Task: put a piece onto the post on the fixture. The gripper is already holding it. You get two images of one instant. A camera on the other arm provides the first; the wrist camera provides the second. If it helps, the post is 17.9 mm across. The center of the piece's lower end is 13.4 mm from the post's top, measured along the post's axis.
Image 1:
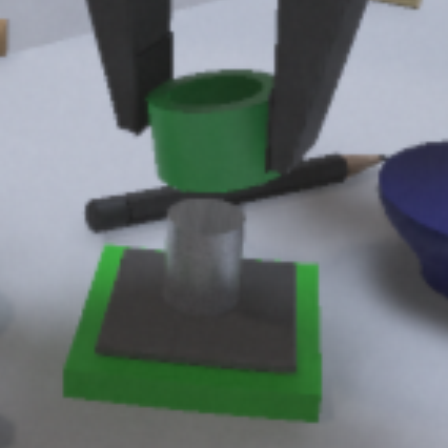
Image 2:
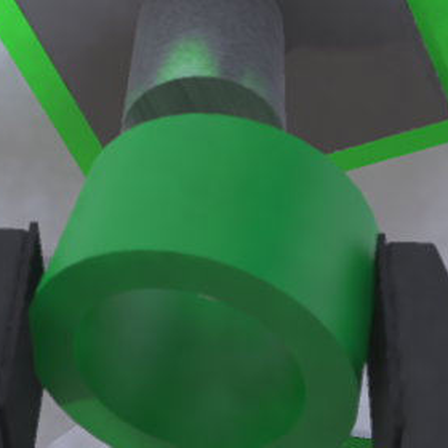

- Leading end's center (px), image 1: (223, 166)
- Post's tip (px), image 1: (206, 215)
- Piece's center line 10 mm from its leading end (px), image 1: (219, 124)
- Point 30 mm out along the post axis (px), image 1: (216, 94)
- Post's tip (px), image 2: (202, 142)
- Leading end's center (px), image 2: (228, 230)
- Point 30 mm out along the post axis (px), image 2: (187, 361)
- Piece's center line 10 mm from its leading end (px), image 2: (206, 306)
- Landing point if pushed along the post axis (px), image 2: (231, 142)
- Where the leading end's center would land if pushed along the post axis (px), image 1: (219, 219)
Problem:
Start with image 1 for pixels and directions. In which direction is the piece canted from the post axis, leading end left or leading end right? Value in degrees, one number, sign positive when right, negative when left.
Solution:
+10
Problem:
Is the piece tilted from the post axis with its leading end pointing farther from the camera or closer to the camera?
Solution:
Closer
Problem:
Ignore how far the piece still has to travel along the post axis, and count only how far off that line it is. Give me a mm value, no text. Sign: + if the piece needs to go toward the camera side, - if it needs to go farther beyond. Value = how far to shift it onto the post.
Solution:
-1
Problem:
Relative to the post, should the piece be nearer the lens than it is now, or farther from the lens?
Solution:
Farther
